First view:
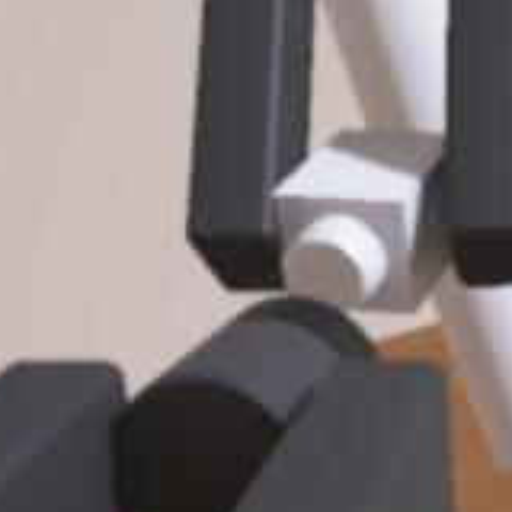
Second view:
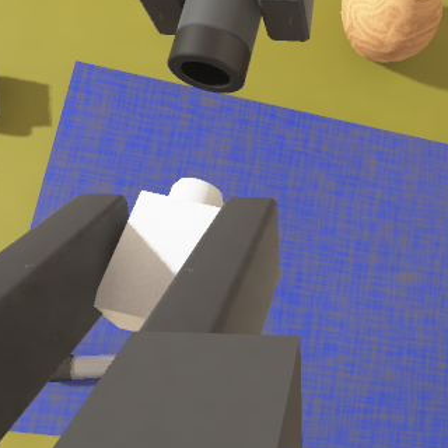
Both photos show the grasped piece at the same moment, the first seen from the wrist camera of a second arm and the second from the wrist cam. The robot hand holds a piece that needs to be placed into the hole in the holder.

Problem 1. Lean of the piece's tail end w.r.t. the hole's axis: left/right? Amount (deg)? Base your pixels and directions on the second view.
left, 6 degrees

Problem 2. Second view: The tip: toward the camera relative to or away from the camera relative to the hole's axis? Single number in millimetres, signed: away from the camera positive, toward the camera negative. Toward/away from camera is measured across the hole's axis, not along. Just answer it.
-5

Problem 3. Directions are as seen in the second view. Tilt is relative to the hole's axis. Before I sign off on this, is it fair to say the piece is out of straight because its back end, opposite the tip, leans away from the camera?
No

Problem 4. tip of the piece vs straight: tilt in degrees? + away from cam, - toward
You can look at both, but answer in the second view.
+7°
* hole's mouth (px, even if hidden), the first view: x=301, y=378
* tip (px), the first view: x=325, y=277
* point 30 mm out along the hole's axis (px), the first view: x=384, y=295
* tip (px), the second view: x=200, y=189
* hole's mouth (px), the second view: x=205, y=75
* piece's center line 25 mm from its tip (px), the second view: x=158, y=296
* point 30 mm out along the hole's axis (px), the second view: x=172, y=194
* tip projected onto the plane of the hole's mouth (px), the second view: x=231, y=74
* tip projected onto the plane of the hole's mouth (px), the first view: x=235, y=352

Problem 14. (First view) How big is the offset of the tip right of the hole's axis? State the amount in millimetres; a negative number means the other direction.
-7
